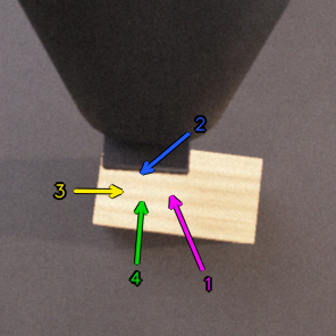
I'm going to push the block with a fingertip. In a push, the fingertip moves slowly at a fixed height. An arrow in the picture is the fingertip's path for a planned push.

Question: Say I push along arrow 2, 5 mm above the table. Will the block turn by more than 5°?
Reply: Yes

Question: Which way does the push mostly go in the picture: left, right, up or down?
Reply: left

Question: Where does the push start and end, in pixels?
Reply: From (188, 134) to (142, 172)
